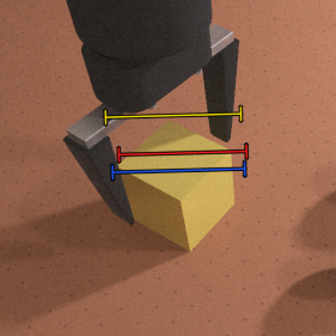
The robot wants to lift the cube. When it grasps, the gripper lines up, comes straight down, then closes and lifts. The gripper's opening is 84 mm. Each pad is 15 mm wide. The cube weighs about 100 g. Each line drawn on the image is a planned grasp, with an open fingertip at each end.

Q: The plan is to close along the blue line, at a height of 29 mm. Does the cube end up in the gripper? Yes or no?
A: Yes
